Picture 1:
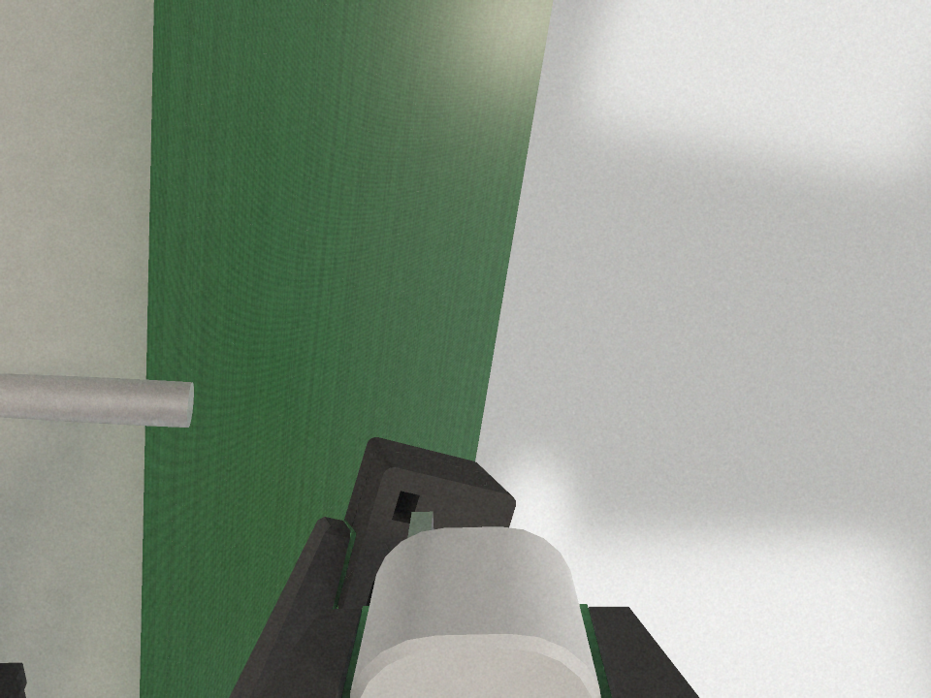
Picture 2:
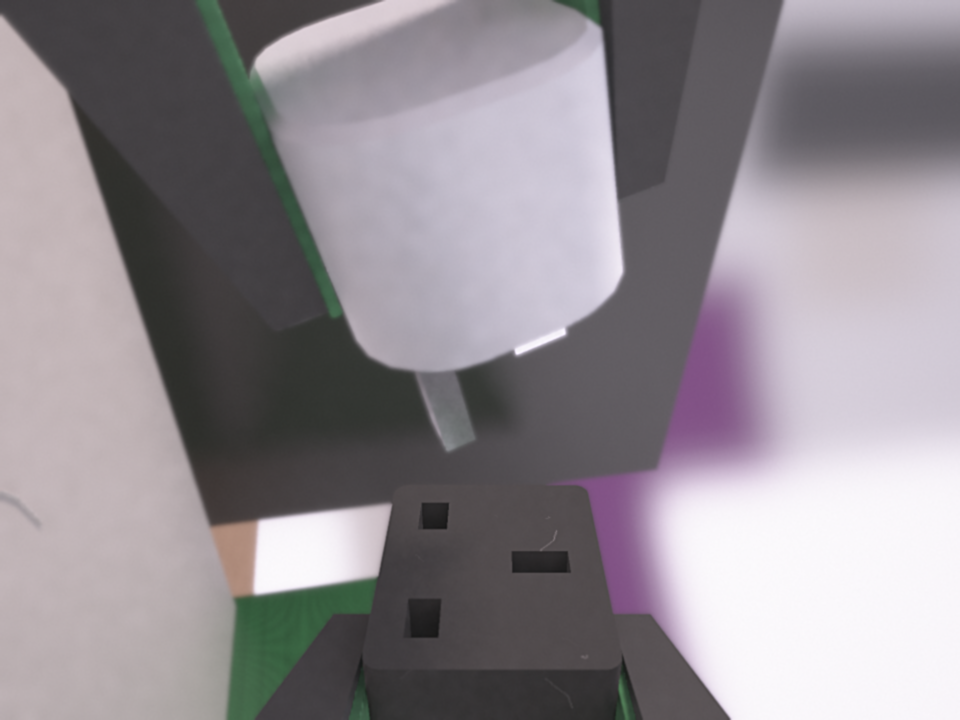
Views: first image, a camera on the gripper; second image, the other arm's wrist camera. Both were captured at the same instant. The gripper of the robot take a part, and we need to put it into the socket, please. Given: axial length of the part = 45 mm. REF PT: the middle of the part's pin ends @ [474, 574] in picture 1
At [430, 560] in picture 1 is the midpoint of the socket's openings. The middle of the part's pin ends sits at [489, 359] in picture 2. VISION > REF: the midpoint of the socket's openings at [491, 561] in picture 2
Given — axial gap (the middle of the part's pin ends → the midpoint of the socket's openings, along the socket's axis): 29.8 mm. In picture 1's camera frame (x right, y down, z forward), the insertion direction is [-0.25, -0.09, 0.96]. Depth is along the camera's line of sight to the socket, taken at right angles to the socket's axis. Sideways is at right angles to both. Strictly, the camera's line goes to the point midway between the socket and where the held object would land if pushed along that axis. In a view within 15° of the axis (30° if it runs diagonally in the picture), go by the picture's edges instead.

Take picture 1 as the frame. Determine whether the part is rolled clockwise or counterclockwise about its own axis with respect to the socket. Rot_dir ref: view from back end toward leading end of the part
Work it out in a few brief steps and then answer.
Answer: Across its leading end, its midline runs from [415, 575] to [533, 572]
Matched to the socket, that would run from [418, 557] to [529, 590]
So it's rolled about 20° counterclockwise
Answer: counterclockwise
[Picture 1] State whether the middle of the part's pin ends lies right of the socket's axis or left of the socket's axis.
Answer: right
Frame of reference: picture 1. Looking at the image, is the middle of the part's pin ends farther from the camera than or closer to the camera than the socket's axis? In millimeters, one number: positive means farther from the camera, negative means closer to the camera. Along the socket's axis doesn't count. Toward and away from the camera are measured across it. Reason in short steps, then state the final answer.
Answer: Picture 1: leading end at [474, 574], socket at [430, 560]
Picture 2: leading end at [489, 359], socket at [491, 561]
Let g be the gap along the axis, d the offset away from picture 1's camera, and s the offset to the right in picture 1
s ≈ 6.6 mm
In picture 1 it looks 6.5 mm out along the axis: 0.43 g + 0.9 d - 0.04 s = 6.5
In picture 2 it looks 28.3 mm out along the axis: 0.74 g - 0.47 d + 0.48 s = 28.3
Solving: g = 29.7 mm, d = -6.7 mm
Answer: -6.7
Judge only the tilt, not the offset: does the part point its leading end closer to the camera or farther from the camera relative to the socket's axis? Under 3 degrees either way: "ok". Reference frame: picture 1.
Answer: ok
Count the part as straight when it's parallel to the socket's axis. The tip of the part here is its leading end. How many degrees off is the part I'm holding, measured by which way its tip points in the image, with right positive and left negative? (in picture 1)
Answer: 18°
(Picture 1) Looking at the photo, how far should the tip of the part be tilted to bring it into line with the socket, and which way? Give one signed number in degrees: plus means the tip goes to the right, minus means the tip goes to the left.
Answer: -18°
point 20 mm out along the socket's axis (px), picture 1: [449, 597]
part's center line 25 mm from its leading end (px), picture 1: [475, 666]
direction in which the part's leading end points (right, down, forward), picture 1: [0.01, -0.27, 0.96]
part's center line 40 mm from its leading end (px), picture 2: [418, 87]
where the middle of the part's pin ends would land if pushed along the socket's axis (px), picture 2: [490, 522]
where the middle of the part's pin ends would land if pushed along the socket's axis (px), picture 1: [441, 522]
